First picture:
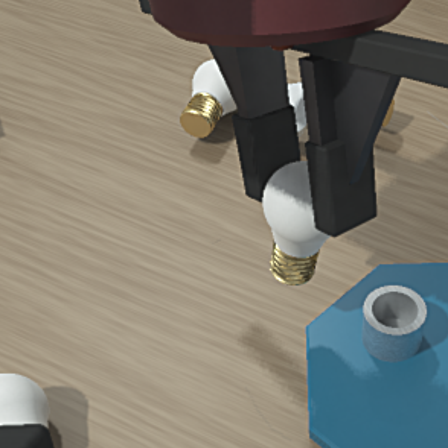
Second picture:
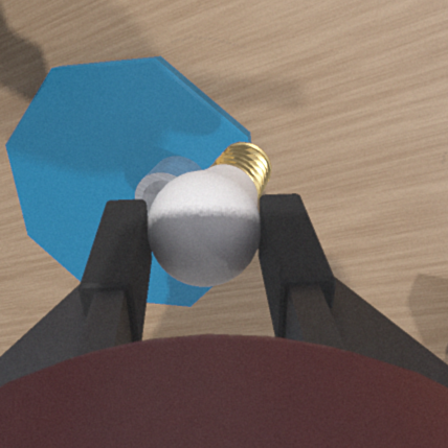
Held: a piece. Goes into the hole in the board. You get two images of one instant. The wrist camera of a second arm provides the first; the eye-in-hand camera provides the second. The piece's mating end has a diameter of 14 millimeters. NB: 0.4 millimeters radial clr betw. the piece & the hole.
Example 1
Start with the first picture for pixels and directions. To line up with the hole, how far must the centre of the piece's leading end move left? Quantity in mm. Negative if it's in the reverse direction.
-32.4
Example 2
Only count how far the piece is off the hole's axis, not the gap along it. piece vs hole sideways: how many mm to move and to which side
32.4 mm, right
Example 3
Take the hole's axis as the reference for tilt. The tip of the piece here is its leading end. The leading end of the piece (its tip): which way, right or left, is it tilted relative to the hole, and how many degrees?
Left, 10°
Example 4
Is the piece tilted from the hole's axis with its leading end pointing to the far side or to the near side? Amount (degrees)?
far side, 2°
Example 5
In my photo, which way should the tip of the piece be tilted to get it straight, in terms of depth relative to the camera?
Toward the camera
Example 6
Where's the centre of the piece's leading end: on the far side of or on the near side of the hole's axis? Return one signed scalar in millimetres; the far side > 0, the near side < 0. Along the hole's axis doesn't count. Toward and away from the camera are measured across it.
6.4
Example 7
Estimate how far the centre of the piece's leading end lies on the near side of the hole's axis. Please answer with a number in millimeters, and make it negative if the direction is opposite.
-6.4
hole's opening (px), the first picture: (395, 309)
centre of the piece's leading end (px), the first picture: (292, 269)
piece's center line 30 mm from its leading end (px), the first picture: (305, 200)
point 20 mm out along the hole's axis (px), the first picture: (400, 267)
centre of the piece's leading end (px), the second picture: (246, 165)
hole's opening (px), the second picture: (164, 202)
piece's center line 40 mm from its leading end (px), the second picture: (180, 261)
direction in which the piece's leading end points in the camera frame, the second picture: [0.42, -0.37, 0.83]
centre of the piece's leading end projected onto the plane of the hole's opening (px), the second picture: (252, 151)
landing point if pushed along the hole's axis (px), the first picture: (293, 291)
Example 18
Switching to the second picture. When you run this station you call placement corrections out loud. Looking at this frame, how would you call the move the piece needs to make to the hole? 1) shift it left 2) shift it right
1
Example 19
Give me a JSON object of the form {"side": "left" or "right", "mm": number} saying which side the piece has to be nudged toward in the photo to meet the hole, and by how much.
{"side": "left", "mm": 26.4}
